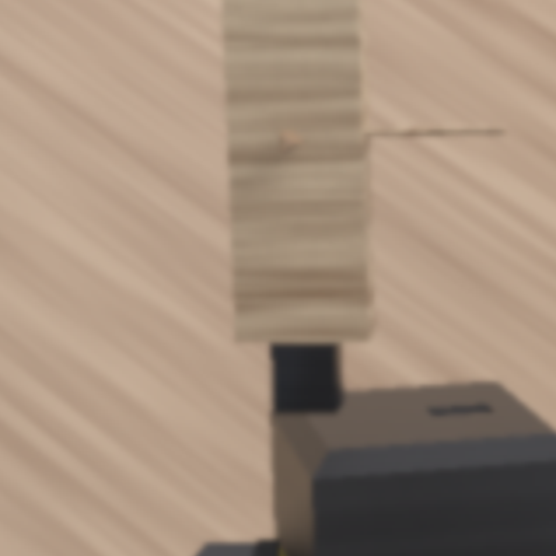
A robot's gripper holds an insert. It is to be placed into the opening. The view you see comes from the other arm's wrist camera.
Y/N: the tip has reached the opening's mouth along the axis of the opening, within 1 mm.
no
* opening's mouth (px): (459, 410)
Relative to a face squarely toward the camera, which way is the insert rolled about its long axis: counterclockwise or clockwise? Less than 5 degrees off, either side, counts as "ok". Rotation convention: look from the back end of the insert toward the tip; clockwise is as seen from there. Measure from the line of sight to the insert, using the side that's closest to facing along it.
clockwise
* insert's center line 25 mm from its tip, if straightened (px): (295, 46)
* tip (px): (308, 409)
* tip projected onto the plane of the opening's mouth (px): (309, 452)
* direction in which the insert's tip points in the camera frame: [0.03, 0.99, 0.13]
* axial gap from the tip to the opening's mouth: 3.0 mm
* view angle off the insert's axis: 77 degrees
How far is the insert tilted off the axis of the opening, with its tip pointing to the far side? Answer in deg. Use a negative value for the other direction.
0
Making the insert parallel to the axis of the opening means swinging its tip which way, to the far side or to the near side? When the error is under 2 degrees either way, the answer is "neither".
neither
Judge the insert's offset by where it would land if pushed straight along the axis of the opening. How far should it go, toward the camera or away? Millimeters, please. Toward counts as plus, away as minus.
-11.9 mm
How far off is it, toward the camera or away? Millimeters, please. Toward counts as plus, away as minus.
+11.9 mm
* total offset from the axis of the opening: 16.1 mm
